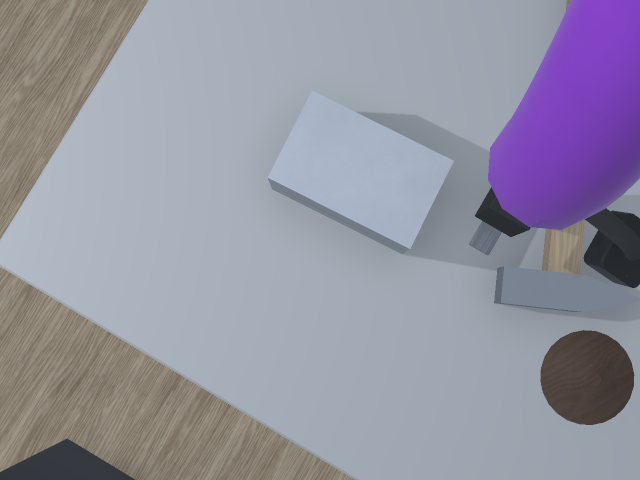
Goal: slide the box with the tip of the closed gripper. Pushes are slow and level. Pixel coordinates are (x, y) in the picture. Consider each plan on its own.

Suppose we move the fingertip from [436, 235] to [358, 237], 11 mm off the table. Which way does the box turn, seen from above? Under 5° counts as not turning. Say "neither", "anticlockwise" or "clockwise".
clockwise

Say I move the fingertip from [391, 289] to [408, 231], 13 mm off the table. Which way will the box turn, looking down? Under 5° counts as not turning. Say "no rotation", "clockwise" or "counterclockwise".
counterclockwise

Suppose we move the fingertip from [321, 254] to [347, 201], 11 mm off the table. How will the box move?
It slides along with almost no turn.
